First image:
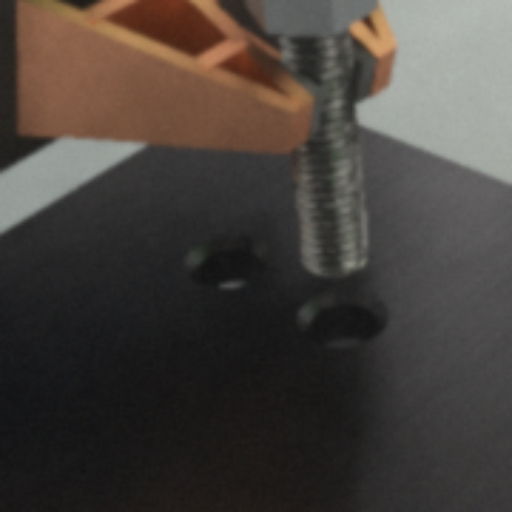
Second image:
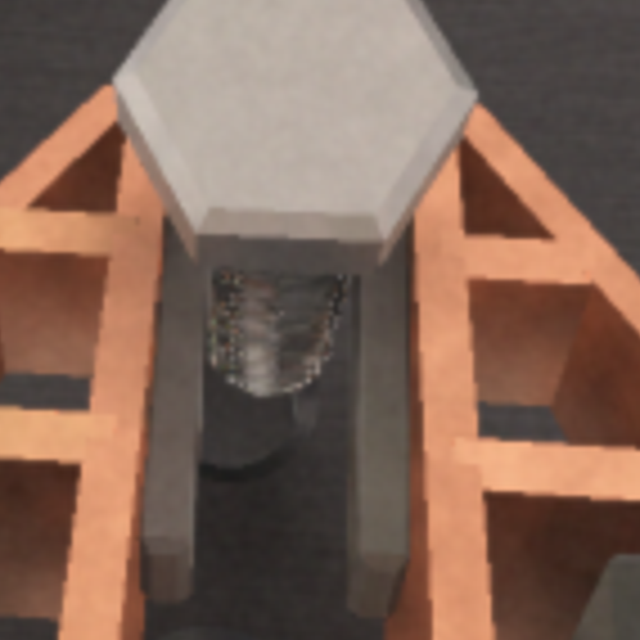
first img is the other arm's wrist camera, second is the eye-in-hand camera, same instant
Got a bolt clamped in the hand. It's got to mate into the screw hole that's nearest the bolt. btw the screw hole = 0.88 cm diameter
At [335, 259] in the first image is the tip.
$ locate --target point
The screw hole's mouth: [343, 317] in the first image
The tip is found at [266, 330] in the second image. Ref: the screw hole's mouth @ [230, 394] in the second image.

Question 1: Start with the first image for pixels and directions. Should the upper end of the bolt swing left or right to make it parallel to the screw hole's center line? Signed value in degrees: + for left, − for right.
0
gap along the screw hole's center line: 10.9 mm
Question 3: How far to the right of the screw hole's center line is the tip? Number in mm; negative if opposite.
-0.3
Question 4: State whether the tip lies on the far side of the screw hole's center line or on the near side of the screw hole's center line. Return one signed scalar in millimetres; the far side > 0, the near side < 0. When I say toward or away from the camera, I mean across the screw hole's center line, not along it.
-2.4
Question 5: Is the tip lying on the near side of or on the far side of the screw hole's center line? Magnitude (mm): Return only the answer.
2.4 mm to the near side
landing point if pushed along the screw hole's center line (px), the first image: [341, 330]
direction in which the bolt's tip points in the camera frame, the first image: [0.07, 0.83, 0.55]
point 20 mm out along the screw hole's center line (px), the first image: [331, 183]
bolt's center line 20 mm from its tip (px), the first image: [322, 114]
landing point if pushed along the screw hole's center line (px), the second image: [262, 373]
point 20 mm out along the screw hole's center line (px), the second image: [233, 312]
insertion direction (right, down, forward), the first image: [0.07, 0.83, 0.55]
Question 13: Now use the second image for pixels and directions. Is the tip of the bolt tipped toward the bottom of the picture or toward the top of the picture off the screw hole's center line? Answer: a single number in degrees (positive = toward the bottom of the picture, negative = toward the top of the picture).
0
